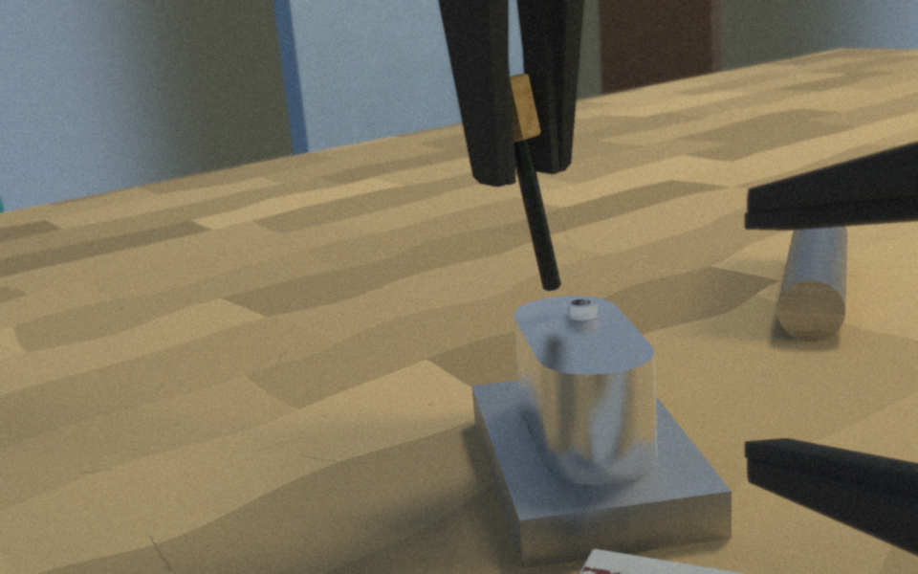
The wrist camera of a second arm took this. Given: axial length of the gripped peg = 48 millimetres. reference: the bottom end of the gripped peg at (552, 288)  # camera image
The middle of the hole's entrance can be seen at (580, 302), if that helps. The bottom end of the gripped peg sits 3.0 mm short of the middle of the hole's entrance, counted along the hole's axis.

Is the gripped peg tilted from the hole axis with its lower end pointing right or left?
right

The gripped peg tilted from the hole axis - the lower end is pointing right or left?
right

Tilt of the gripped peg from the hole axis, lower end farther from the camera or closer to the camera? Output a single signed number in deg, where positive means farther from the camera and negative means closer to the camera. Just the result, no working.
-4

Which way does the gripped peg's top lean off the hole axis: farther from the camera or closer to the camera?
farther
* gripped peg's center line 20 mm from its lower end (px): (533, 203)
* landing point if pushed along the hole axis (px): (553, 301)

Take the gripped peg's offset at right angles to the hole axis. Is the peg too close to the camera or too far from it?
Too far

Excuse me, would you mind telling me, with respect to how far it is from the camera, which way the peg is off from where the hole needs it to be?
Too far from the camera
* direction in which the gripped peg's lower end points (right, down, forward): [0.23, 0.95, 0.21]
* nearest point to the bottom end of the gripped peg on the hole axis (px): (580, 289)
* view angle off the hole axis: 71°
